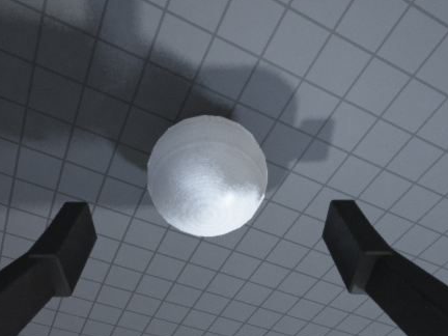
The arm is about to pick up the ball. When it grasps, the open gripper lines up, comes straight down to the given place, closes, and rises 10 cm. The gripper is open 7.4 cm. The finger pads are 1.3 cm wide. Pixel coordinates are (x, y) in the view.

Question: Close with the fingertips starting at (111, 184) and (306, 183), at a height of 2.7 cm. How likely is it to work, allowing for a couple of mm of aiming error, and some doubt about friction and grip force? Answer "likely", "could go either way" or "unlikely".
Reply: likely
